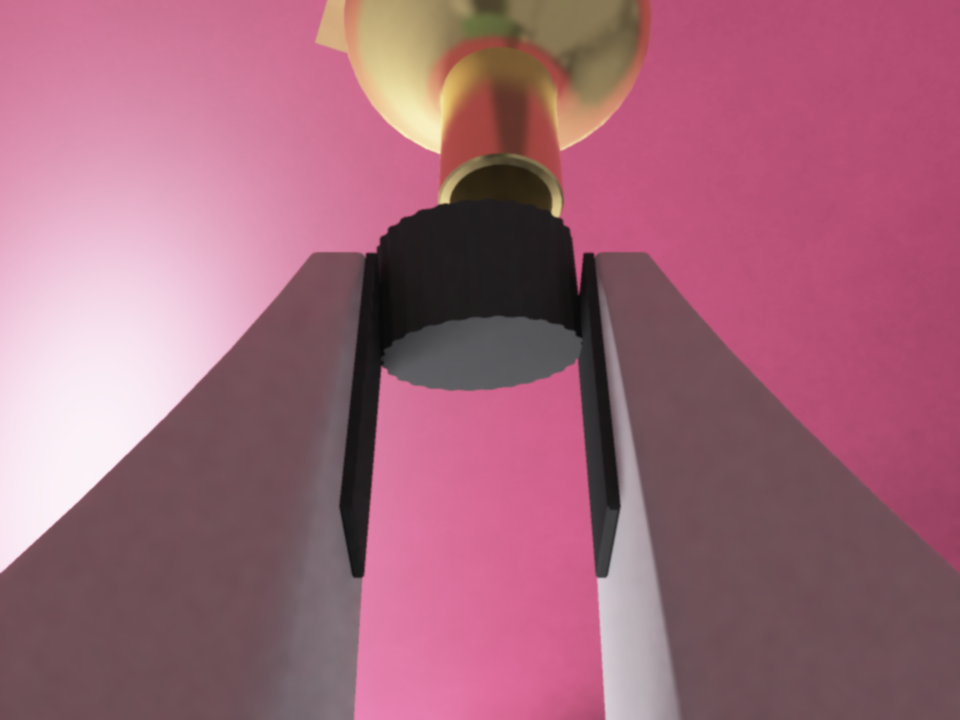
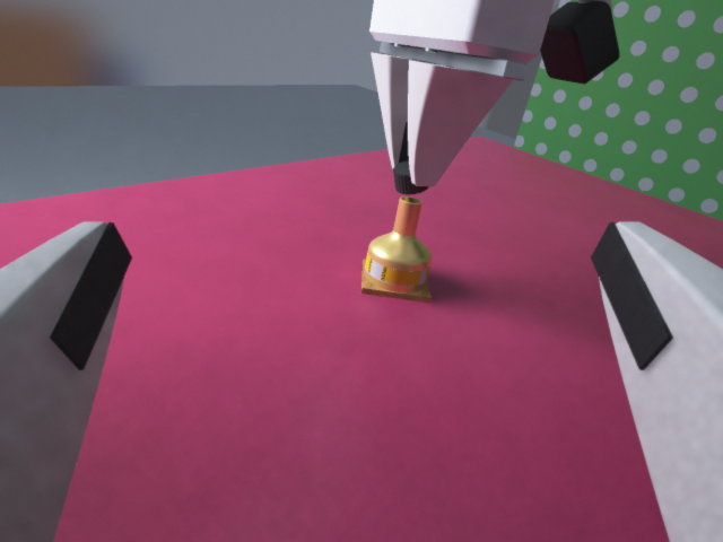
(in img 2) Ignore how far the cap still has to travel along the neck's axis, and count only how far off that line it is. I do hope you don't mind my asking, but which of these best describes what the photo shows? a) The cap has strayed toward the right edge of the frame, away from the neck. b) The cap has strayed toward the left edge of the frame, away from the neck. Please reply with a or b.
b

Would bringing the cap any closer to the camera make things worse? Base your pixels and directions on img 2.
No

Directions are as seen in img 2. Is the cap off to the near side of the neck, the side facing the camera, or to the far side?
far

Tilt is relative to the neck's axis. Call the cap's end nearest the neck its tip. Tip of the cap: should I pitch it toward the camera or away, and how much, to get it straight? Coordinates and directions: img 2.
Toward, 14°

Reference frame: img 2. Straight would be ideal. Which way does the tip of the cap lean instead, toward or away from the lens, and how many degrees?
Away from the lens, 14°

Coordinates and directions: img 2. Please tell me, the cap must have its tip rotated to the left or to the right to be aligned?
To the left.

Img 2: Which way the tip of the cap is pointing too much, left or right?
It points too much to the right.
